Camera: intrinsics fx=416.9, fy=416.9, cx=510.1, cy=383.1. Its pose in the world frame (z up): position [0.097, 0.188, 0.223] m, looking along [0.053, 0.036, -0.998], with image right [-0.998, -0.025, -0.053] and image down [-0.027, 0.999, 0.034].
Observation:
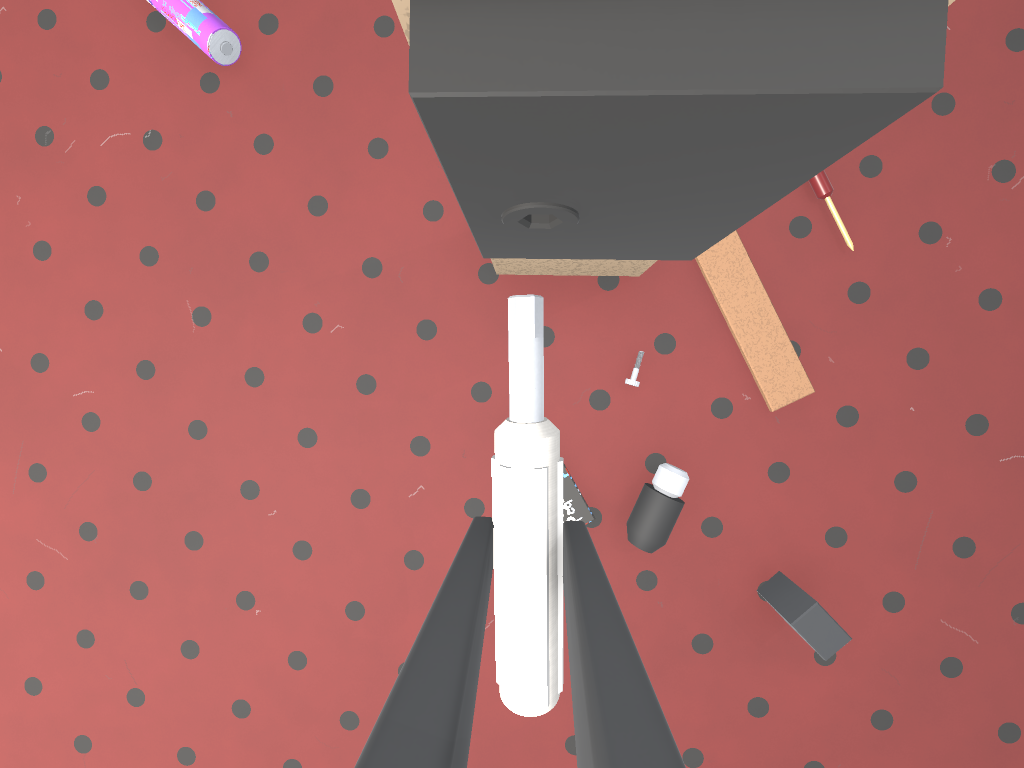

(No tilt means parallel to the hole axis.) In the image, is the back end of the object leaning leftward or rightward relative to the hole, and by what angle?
Rightward, 2°
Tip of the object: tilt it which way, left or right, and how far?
2° to the right
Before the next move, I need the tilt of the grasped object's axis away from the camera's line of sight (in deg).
85
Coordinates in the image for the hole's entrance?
(540, 222)
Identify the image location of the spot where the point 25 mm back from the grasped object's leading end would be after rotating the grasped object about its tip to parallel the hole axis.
(522, 399)
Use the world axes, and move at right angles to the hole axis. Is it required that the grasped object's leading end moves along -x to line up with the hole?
yes
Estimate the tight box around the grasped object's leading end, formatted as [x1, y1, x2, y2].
[511, 294, 540, 297]
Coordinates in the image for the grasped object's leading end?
(525, 295)
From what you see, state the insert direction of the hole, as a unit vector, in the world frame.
[0.00, -1.00, 0.00]
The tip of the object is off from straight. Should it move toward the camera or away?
away
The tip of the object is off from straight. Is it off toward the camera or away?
toward
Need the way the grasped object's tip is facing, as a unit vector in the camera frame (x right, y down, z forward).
[-0.02, -0.99, -0.13]
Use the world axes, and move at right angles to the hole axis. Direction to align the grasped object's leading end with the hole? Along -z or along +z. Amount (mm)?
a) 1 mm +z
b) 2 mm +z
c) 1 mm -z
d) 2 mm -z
d
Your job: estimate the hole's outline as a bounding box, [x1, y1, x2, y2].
[523, 216, 557, 227]
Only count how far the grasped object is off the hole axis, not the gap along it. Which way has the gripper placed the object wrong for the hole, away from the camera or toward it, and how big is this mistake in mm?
Toward the camera, 2 mm.
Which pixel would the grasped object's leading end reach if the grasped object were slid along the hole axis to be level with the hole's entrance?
(527, 218)
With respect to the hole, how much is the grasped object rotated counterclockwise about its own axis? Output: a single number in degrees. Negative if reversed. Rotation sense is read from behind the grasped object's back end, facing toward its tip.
0
